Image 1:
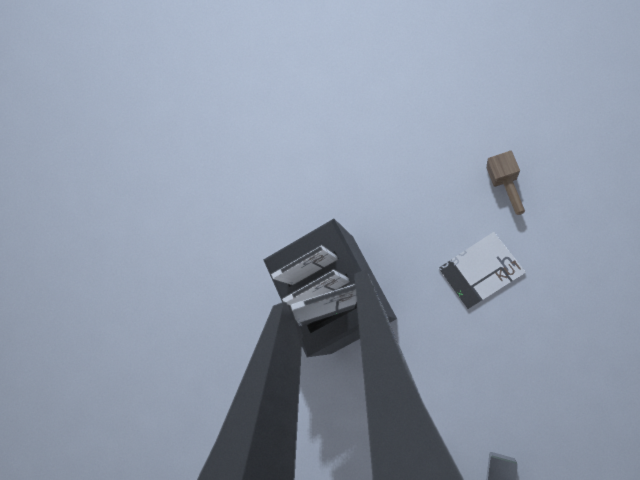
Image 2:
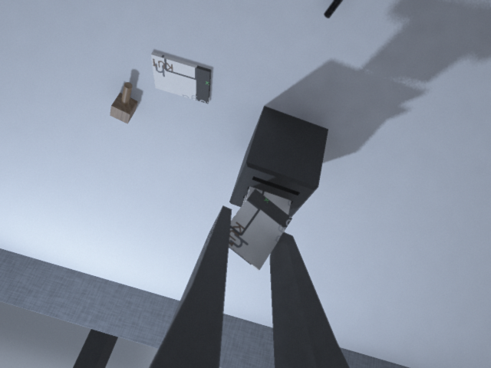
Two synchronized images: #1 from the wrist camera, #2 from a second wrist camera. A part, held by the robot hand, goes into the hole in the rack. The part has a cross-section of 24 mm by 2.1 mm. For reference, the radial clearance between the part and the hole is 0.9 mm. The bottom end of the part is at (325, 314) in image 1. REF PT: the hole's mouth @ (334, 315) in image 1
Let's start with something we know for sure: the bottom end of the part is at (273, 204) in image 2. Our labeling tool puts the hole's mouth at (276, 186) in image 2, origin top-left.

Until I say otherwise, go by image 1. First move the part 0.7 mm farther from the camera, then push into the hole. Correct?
Not yet. That move goes the wrong way. Tilt the part's rear end 10.9 deg down in the image and 14.7 deg farther from the camera, pivoting on its leading end. Roll it 7.7 deg counterclockwise, as seen from its rear end. Shift the part 0.7 mm closer to the camera. Then guide it straight in.
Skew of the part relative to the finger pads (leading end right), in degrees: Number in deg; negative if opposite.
-16.4
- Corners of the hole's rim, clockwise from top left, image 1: (306, 325), (358, 296), (362, 305), (310, 333)
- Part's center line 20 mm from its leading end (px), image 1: (325, 304)
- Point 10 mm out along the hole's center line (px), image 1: (327, 314)
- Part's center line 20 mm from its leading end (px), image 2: (252, 234)
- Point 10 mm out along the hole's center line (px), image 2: (271, 202)
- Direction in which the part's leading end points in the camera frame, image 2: [0.53, -0.68, 0.51]
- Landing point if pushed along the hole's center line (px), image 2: (277, 186)
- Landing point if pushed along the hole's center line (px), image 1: (332, 316)
